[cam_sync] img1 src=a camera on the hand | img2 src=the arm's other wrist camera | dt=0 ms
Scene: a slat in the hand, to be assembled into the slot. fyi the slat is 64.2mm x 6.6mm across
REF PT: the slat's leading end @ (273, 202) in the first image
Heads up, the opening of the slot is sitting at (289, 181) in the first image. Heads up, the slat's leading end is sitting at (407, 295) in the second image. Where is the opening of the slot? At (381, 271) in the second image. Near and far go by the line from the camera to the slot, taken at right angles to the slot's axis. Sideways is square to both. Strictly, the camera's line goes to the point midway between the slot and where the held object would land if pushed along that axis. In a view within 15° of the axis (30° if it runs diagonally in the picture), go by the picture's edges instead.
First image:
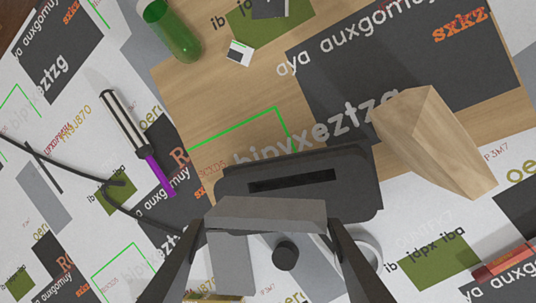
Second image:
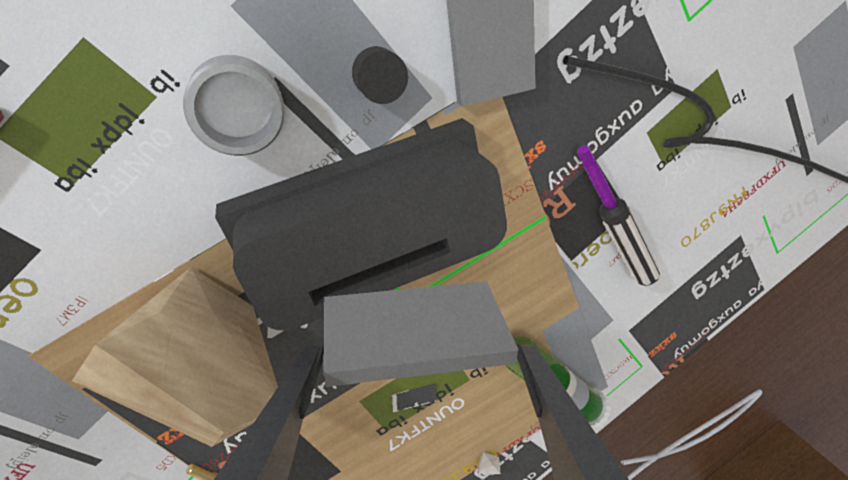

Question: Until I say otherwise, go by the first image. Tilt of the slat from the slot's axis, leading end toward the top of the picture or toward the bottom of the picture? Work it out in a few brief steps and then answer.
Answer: Leading end at (273, 202)
30 mm back along its center line: (266, 218)
If it were straight, that would be at (258, 220)
The difference has a component of 2.3 px toward the top of the picture
At about 1.73 px/mm, that's 2.3 / 1.73 = 1.3 mm
Its back end leans asin(1.3 / 30) = 2° that way, so its leading end points toward the bottom of the picture
Answer: down

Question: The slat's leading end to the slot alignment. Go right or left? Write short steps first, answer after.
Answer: Leading end at (273, 202), slot at (289, 181)
Gap along the axis ≈ 29.6 mm
Pushed straight in, it lands at (285, 189)
Its miss has a component of 4.6 px left
Scale that way ≈ 1.35 px/mm
Offset = 4.6 / 1.35 = 3.4 mm
Answer: right

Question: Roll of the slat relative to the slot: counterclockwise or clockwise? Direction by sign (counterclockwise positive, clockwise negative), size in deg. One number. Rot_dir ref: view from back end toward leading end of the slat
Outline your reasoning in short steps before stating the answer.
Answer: Across its leading end, its midline runs from (224, 200) to (324, 204)
Matched to the slot, that would run from (226, 211) to (323, 193)
So it's rolled about 13° clockwise
Answer: -13

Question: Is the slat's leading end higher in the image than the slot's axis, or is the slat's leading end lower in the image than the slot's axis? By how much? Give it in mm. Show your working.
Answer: Leading end at (273, 202), slot at (289, 181)
Gap along the axis ≈ 29.6 mm
Pushed straight in, it lands at (285, 189)
Its miss has a component of 8.4 px toward the bottom of the picture
Scale that way ≈ 1.33 px/mm
Offset = 8.4 / 1.33 = 6.3 mm
Answer: 6.3 mm lower

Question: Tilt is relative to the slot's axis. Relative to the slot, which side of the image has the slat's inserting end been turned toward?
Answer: Left

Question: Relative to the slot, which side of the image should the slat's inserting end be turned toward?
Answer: Right
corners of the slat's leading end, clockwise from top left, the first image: (224, 195), (324, 199), (324, 209), (224, 205)
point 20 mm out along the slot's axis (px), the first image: (282, 189)
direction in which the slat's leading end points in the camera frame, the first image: [0.15, -0.13, 0.98]
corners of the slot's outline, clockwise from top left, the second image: (307, 292), (446, 237), (450, 252), (314, 306)
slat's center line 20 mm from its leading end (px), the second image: (415, 329)
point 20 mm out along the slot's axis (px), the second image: (393, 296)
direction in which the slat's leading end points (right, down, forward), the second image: [-0.16, -0.52, 0.84]
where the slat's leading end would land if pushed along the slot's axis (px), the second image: (388, 258)
